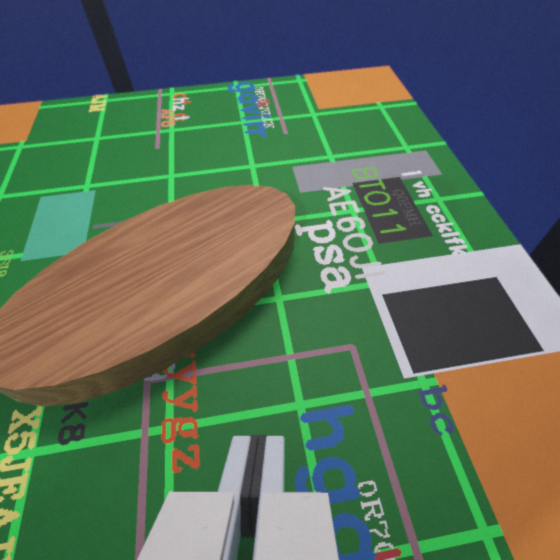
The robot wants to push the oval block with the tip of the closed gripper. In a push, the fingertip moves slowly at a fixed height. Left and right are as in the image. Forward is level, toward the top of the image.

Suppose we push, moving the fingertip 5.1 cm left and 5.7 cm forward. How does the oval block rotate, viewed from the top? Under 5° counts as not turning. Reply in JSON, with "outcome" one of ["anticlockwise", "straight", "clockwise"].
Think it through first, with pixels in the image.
The push goes from (259, 450) to (145, 308).
In the image, it goes mostly up.
The center of mass is at (161, 280). Projected to the push's height, it's at (159, 275).
The push's line passes left of the center of mass.
Pushing up, left of the center of mass, turns it clockwise.
Answer: {"outcome": "clockwise"}

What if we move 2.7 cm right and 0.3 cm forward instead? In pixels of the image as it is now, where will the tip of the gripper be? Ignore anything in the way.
(336, 441)

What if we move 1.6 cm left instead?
(213, 450)
